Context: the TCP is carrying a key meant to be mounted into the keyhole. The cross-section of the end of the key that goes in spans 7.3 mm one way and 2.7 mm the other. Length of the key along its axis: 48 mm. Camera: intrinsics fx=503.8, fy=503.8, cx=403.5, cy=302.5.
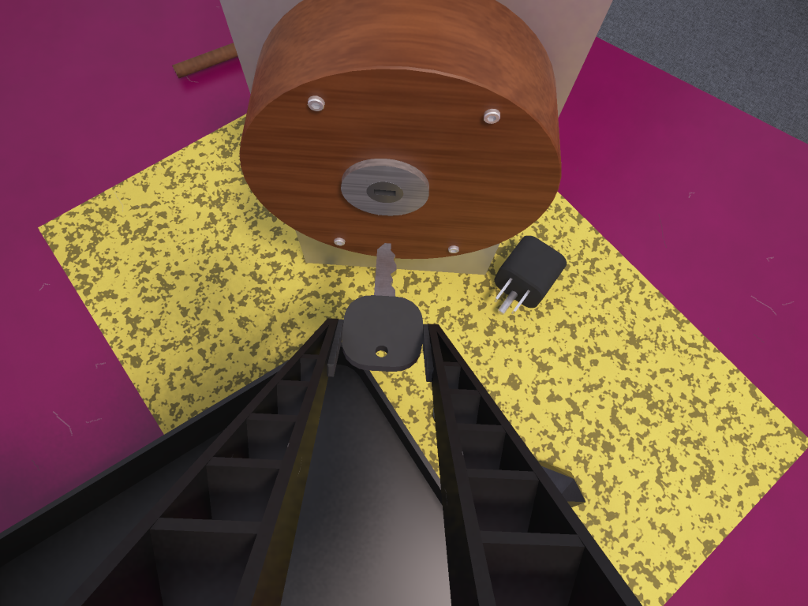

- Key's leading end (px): (387, 245)
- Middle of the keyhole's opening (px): (384, 192)
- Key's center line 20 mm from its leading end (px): (385, 292)
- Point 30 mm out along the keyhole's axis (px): (378, 268)
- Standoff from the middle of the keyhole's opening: 17.7 mm
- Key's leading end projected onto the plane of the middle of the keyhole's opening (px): (391, 203)
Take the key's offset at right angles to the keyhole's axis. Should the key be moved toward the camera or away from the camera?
toward the camera
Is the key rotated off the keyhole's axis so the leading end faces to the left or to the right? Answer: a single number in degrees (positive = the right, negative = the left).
-1
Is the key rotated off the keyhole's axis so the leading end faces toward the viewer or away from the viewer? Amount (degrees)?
Away, 10 degrees
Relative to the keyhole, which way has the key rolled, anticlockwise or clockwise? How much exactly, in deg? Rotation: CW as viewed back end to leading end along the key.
Clockwise, 1 degree
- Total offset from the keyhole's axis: 7.0 mm
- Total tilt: 10 degrees
